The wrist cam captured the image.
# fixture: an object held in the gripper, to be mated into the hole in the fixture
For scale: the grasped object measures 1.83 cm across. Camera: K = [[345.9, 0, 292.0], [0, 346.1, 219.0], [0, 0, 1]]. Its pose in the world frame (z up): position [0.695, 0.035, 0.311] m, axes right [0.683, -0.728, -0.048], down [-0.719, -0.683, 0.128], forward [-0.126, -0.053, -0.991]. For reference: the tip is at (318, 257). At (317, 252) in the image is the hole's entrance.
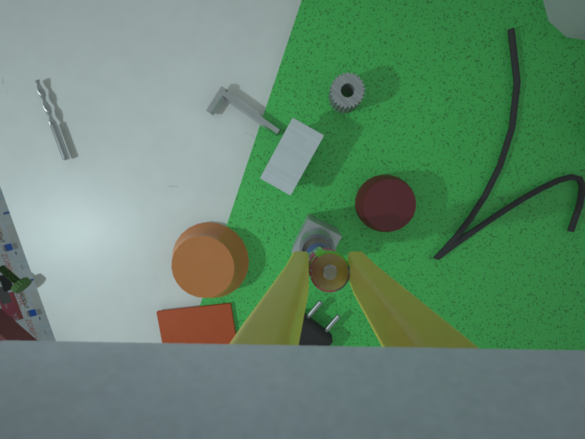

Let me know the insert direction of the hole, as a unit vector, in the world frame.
[0.00, 0.00, -1.00]

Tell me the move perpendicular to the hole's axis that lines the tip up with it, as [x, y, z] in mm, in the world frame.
[0.6, 1.7, 0.0]

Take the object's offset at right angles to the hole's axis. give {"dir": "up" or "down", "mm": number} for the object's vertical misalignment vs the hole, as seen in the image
{"dir": "down", "mm": 1.6}

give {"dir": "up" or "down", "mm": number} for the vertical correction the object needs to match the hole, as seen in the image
{"dir": "up", "mm": 1.6}

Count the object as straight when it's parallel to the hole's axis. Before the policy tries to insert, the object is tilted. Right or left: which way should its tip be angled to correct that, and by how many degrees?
Right, 2.7 degrees

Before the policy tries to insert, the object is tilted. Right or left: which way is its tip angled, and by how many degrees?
Left, 2.7 degrees

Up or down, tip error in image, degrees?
Down 7.9°

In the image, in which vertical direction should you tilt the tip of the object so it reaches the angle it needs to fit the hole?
Up

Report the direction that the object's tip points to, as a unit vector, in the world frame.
[-0.13, -0.06, -0.99]

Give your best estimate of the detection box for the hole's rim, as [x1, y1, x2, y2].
[301, 236, 332, 267]

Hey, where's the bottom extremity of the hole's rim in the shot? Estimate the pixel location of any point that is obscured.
(317, 267)

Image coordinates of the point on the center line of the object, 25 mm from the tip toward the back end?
(322, 261)

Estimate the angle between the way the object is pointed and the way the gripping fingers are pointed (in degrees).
8.5

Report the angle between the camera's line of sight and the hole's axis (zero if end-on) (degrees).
12.8

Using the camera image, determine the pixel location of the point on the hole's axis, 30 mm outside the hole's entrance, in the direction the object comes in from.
(318, 263)

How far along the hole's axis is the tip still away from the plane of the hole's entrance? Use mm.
Can't tell exactly when looking along the axis: roughly 0 to 11 mm. A side view would help.

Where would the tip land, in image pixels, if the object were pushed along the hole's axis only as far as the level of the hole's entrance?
(318, 254)

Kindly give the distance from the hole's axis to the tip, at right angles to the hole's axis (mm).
1.8
